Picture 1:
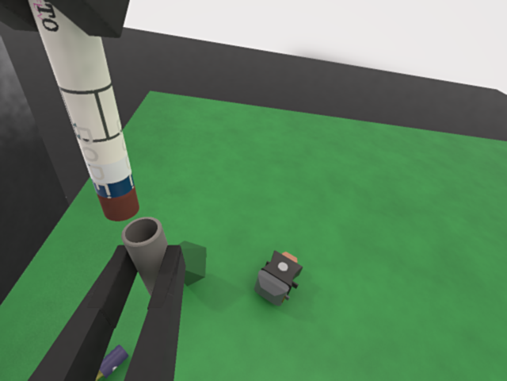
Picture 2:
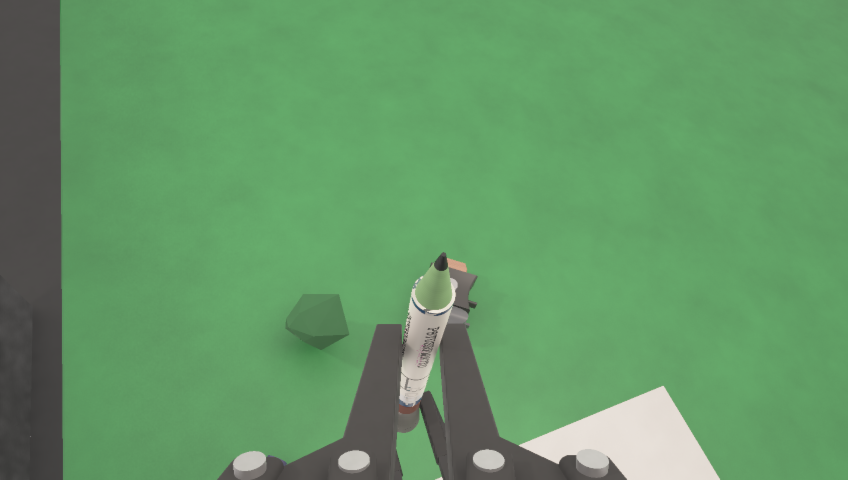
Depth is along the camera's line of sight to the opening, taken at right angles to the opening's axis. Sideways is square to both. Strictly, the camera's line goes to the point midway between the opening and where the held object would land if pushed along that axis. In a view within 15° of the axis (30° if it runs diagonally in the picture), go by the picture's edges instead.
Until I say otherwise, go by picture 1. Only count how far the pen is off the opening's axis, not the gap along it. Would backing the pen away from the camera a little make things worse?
No

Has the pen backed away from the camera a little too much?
No

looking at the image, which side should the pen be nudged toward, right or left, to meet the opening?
right

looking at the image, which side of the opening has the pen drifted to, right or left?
left

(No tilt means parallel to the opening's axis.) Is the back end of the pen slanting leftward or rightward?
It slants rightward.

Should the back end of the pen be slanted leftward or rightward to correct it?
It should be slanted leftward.
